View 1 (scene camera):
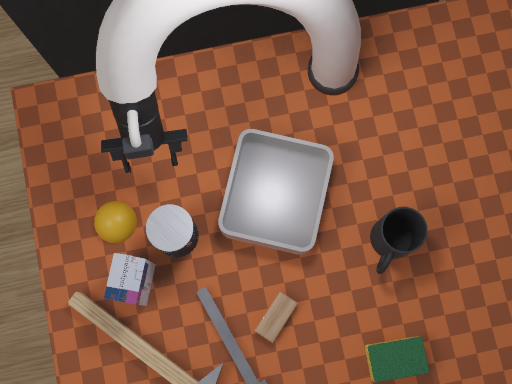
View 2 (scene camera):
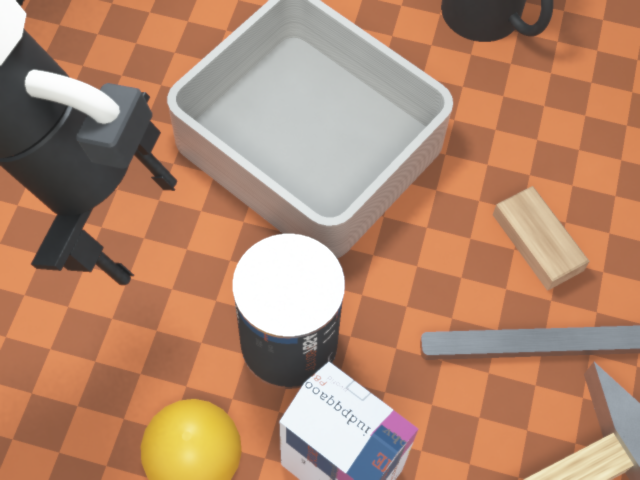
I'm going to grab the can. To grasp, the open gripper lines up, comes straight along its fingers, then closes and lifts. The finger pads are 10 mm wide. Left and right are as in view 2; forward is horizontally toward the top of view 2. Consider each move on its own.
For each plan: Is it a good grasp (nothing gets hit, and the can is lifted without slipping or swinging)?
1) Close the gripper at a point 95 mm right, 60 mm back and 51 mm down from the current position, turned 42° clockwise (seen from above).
No.
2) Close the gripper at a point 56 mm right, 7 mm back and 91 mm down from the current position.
No.
